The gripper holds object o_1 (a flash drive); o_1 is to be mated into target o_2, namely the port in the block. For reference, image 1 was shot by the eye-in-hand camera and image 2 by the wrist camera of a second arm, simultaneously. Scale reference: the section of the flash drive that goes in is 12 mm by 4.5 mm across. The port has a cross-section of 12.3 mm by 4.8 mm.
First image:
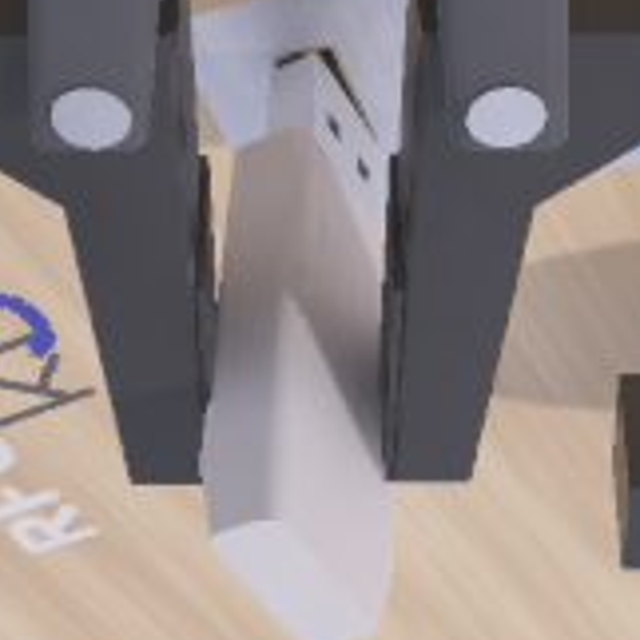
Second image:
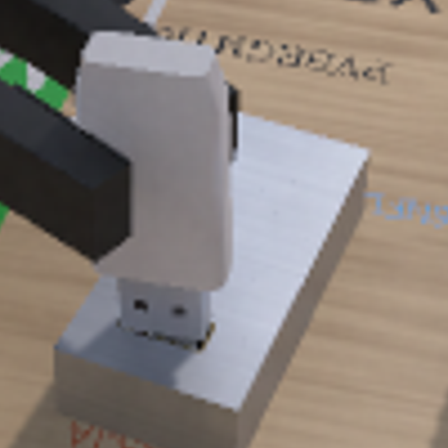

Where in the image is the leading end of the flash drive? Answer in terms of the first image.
(327, 110)
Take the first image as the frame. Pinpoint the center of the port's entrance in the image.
(327, 107)
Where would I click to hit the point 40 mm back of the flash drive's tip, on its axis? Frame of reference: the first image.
(302, 482)
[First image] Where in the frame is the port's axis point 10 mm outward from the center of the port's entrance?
(326, 192)
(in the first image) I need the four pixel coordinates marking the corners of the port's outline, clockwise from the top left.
(276, 61), (330, 46), (376, 151), (325, 164)
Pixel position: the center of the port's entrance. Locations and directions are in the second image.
(166, 325)
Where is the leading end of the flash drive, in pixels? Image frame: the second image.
(166, 323)
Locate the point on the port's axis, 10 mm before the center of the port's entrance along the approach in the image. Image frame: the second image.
(166, 275)
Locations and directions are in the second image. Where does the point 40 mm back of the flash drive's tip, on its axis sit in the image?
(152, 111)
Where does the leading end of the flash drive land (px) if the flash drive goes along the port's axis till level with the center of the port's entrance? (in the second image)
(166, 325)
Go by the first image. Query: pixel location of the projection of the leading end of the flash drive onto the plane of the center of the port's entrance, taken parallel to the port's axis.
(327, 107)
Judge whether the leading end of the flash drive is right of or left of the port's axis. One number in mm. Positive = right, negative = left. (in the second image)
0
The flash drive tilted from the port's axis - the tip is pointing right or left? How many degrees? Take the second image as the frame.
Right, 2 degrees
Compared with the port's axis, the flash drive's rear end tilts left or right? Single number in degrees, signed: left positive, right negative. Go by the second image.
2
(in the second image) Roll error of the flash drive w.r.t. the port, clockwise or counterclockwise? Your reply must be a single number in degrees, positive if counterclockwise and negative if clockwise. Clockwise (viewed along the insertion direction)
9
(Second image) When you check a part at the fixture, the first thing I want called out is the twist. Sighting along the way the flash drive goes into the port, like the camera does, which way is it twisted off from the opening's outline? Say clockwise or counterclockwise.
counterclockwise
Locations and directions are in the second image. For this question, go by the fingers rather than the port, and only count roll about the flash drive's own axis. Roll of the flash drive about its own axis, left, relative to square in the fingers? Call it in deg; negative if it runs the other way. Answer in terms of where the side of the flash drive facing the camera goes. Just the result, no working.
-29
